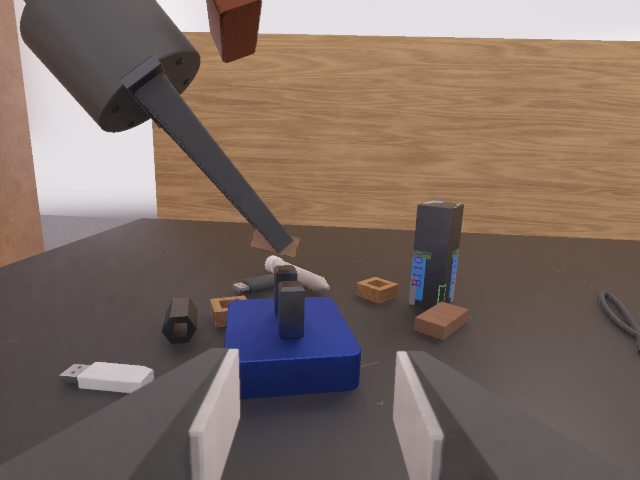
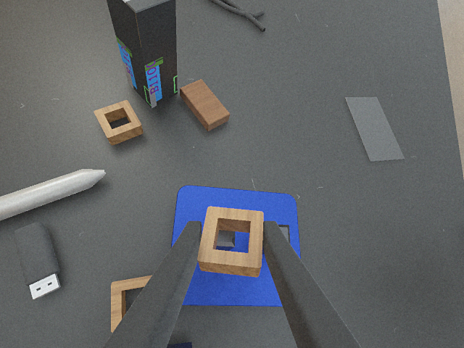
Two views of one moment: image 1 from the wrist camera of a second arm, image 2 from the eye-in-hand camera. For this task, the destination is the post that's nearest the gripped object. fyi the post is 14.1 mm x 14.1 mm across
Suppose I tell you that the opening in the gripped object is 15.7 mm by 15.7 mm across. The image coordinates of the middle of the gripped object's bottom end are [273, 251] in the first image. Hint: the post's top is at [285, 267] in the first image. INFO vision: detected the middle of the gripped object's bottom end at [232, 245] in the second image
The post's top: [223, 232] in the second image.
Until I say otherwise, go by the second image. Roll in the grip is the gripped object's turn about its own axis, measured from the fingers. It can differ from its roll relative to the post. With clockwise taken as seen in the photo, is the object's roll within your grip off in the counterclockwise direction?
No
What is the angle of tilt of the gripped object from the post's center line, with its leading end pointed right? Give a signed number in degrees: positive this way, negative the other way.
+10
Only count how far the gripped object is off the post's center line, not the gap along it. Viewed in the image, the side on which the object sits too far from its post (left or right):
Right
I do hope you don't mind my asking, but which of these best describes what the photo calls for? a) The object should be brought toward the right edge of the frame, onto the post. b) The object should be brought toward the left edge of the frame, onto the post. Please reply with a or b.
b
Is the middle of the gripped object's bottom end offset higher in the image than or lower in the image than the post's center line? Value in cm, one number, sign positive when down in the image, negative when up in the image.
+0.86
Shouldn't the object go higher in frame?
Yes
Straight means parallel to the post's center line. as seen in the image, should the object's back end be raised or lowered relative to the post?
it should be lowered.
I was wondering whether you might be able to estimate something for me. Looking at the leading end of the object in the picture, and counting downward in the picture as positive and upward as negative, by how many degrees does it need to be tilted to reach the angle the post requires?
-16°
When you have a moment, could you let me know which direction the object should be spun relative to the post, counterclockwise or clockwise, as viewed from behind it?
Counterclockwise
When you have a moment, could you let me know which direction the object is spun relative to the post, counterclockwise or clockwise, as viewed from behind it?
Clockwise
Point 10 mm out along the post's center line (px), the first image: [285, 252]
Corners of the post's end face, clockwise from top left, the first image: [277, 265], [292, 265], [294, 269], [278, 269]
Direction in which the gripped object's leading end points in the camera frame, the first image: [-0.26, 0.97, -0.01]
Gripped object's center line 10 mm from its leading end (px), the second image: [232, 237]
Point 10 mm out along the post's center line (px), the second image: [226, 228]
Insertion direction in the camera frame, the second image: [-0.18, 0.39, 0.90]
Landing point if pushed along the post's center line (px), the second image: [228, 248]
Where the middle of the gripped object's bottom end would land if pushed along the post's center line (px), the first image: [272, 269]
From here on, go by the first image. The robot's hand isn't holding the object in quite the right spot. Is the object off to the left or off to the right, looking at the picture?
It's off to the left.
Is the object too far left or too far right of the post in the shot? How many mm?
Left, 8.2 mm
